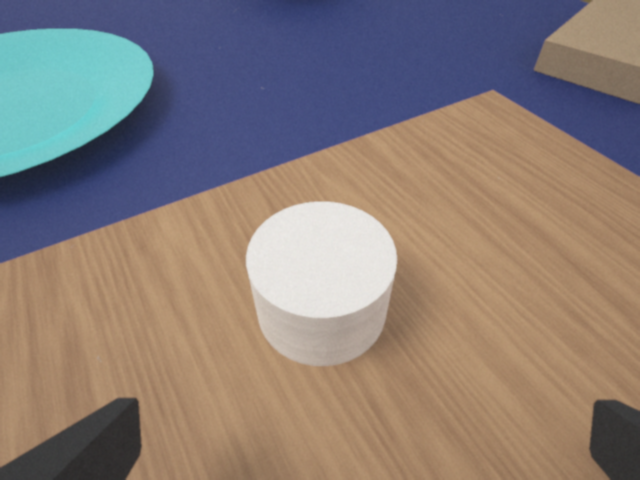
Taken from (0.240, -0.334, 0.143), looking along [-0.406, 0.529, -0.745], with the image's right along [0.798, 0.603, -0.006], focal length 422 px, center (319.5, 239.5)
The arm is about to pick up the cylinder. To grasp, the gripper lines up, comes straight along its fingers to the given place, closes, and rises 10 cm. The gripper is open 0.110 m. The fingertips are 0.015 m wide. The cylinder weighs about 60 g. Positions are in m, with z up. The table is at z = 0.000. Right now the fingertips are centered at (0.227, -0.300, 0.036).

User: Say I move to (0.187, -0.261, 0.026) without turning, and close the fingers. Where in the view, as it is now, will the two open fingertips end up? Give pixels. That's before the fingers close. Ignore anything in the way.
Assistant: (169, 271) and (484, 272)

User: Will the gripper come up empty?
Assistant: No
